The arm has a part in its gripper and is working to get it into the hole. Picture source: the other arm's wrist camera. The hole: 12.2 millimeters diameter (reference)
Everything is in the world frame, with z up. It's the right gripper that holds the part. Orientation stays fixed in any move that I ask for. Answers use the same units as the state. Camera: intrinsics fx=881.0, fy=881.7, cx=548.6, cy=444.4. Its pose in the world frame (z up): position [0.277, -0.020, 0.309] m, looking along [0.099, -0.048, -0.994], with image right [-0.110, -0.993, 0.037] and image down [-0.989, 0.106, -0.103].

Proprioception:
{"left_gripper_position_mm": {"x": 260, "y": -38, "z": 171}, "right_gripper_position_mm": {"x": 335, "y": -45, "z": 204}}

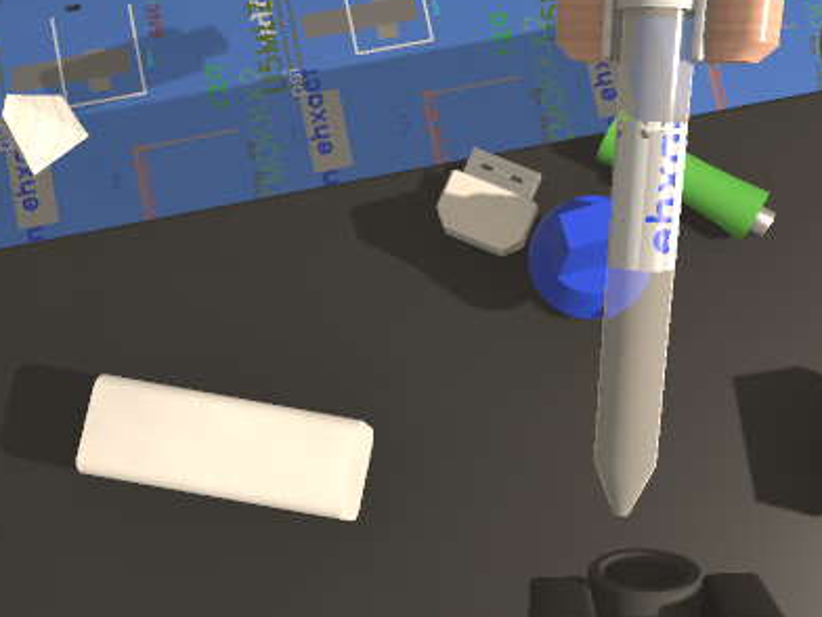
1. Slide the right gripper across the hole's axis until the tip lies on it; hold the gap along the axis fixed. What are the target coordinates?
{"x": 334, "y": -49, "z": 204}
